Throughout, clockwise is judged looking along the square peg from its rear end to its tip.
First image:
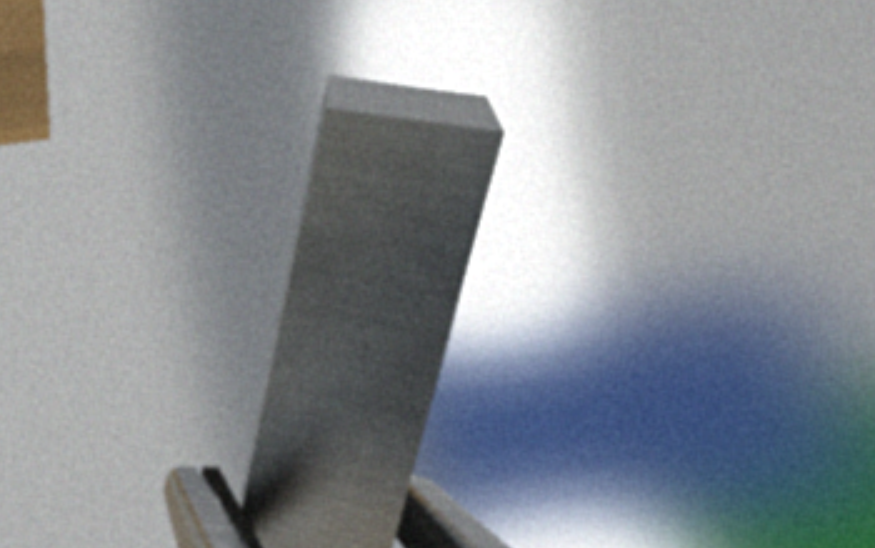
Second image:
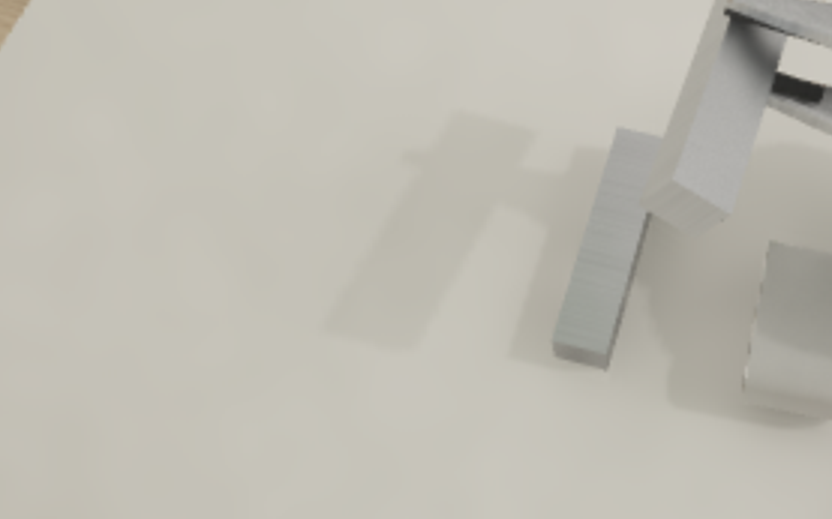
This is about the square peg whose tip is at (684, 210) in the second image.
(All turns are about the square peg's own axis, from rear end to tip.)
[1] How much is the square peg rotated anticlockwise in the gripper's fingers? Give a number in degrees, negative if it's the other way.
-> 24
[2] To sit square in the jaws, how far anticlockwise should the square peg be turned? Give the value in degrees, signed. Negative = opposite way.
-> -24
